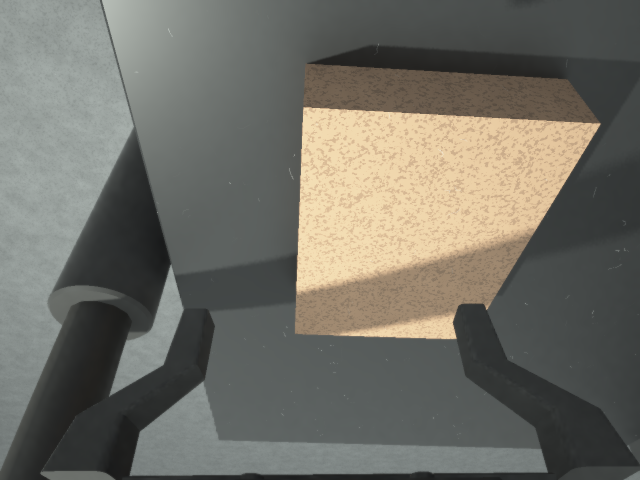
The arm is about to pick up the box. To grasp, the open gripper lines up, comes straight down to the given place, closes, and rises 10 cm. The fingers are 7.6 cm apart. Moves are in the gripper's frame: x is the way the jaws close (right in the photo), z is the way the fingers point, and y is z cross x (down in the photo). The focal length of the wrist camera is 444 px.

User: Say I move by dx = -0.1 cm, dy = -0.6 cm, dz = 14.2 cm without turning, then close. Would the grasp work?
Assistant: No

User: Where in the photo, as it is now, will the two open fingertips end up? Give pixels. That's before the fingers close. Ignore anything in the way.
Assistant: (251, 76) and (398, 72)

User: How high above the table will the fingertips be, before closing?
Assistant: 1.9 cm

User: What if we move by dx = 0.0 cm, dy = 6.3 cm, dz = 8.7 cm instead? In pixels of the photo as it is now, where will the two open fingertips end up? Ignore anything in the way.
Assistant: (262, 244) and (400, 241)

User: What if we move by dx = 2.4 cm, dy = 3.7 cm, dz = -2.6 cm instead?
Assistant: (293, 442) and (522, 440)

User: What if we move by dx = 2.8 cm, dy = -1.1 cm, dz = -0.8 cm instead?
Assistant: (296, 321) and (569, 316)
